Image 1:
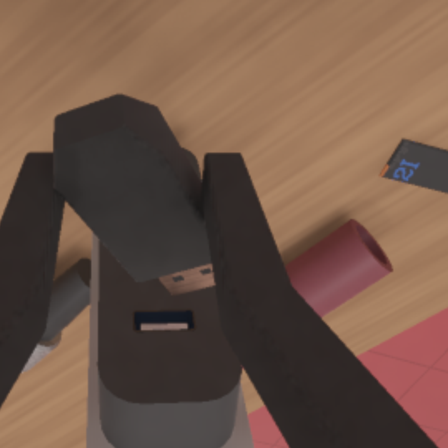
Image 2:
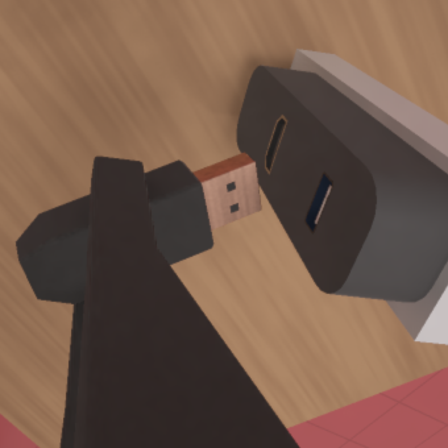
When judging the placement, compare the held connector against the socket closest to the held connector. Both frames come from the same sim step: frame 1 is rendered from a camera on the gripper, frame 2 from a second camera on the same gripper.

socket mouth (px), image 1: [164, 320]
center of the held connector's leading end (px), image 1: [200, 278]
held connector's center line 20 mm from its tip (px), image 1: [161, 223]
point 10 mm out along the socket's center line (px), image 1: [165, 286]
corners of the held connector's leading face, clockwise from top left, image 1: [169, 275], [229, 259], [233, 281], [171, 296]
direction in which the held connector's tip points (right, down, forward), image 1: [0.39, 0.64, 0.66]
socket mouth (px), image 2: [318, 203]
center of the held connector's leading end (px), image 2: [253, 181]
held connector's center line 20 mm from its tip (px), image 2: [160, 218]
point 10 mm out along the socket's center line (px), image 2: [273, 197]
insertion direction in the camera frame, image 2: [0.99, 0.12, 0.07]
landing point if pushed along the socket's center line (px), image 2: [338, 192]
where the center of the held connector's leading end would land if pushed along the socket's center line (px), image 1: [195, 341]

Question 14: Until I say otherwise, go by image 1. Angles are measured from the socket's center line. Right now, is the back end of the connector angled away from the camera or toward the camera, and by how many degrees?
Toward the camera, 18 degrees

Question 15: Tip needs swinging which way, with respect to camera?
Toward the camera.

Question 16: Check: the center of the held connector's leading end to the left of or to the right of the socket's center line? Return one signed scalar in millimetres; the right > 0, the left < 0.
+6.7

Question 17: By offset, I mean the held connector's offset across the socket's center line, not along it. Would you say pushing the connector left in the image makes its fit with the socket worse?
No

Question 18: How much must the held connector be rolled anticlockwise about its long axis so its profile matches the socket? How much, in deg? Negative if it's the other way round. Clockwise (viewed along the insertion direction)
+2

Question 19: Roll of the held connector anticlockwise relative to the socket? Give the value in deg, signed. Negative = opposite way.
-2

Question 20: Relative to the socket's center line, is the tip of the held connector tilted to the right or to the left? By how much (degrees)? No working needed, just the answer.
21 degrees right

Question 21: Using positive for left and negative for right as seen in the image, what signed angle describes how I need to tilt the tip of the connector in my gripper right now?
21°

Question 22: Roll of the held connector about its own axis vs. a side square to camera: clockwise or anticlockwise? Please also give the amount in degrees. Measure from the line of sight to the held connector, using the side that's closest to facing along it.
25 degrees clockwise

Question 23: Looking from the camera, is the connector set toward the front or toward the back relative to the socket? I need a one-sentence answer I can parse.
It is set toward the front.

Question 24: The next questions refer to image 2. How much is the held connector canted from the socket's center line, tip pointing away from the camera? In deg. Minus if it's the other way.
+2

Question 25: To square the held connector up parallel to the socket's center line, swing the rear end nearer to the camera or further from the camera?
further

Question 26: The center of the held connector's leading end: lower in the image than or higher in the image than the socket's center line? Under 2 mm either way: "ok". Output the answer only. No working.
higher

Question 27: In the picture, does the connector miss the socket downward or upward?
It misses upward in the picture.

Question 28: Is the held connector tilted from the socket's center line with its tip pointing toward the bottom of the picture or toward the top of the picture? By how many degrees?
28 degrees up
